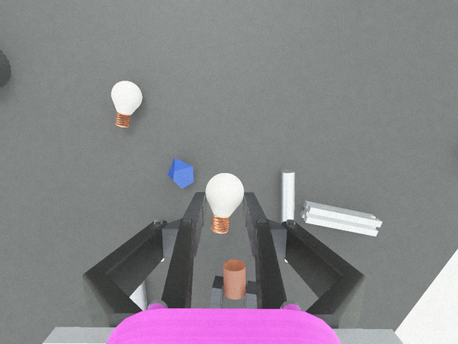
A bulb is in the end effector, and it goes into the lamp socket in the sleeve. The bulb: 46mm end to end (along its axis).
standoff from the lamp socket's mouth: 29.3 mm
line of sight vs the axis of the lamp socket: 59 deg
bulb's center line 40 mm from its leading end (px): (226, 181)
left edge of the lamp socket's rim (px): (224, 265)
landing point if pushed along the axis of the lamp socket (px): (220, 263)
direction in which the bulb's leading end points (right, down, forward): [-0.13, 0.97, 0.22]
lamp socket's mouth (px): (234, 265)
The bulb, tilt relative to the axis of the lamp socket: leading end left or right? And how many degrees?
left, 9 deg
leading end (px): (219, 229)
